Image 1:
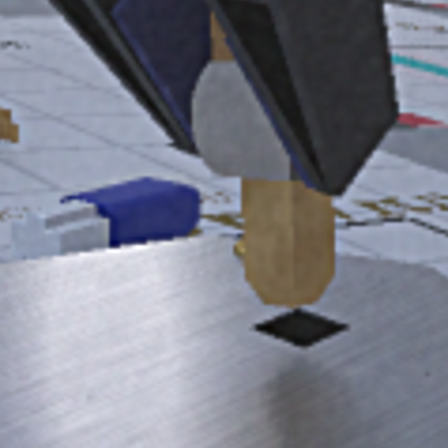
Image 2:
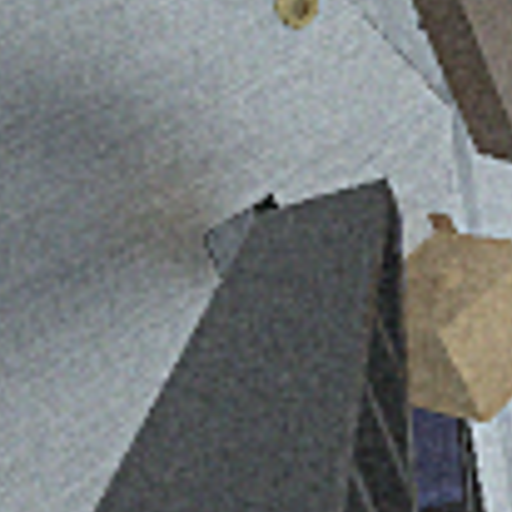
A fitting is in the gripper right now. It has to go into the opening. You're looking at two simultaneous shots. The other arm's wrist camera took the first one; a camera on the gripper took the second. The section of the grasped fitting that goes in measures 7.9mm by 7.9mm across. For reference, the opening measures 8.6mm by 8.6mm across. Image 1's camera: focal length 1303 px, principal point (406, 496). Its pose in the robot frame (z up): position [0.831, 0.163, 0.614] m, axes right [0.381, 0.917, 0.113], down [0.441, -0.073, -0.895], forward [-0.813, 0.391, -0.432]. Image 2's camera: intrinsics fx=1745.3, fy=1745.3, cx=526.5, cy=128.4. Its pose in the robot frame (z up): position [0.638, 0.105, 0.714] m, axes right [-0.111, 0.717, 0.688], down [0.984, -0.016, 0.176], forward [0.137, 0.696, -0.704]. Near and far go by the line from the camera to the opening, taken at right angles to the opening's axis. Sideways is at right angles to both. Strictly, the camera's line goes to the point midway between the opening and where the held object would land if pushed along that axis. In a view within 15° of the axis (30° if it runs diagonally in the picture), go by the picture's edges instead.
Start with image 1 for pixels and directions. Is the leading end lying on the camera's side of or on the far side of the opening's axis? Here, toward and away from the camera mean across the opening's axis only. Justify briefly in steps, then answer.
Image 1: leading end at (290, 303), opening at (300, 327)
Image 2: leading end at (252, 284), opening at (252, 248)
Let g be the gap along the axis, d the offset away from image 1's camera, and s the offset to the right in image 1
s ≈ -1.3 mm
In image 1 it looks 2.9 mm out along the axis: 0.92 g + 0.4 d = 2.9
In image 2 it looks 3.3 mm across the axis (down is positive): -0.99 d - 0.17 s = 3.3
Solving: g = 4.5 mm, d = -3.1 mm
So: Camera's side
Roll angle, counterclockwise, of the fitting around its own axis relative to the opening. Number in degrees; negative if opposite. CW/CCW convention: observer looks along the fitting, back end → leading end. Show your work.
Across its leading end, its midline runs from (276, 301) to (305, 305)
Matched to the opening, that would run from (276, 301) to (304, 305)
So it's rolled about 2° counterclockwise
So: 2
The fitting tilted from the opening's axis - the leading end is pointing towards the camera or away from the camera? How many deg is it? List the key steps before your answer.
If it were straight, the fitting would be seen about 67° from end-on
It's seen about 79° from end-on
Its back end leans 79 - 67 = 12° away from the camera, so its leading end points towards the camera
So: Towards, 12°
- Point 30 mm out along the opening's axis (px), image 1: (302, 88)
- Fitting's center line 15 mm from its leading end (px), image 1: (287, 179)
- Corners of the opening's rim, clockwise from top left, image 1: (253, 327), (298, 309), (348, 327), (303, 347)
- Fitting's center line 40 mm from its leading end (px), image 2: (488, 328)
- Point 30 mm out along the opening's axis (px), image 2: (403, 335)
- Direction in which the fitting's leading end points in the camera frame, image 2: [-0.65, -0.03, 0.76]
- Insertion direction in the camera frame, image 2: [-0.61, -0.23, 0.76]
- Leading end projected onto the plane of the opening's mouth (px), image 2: (231, 271)
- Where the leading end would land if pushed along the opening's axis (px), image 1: (290, 337)
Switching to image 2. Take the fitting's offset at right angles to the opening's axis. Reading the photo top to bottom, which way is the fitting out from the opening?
Toward the bottom
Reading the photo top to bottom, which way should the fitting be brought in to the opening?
Toward the top
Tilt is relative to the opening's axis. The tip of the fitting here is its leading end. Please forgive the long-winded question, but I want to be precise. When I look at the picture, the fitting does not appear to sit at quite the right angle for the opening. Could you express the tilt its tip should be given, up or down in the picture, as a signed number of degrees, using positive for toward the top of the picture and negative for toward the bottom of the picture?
+11°
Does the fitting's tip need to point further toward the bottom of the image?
No
